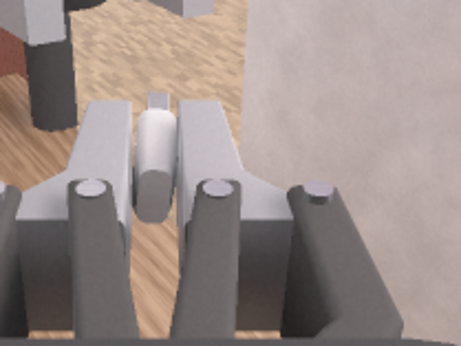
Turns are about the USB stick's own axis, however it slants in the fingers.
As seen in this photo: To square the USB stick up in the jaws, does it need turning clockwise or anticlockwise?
Anticlockwise
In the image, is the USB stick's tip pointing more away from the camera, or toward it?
Away
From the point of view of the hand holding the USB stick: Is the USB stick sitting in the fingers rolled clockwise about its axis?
Yes
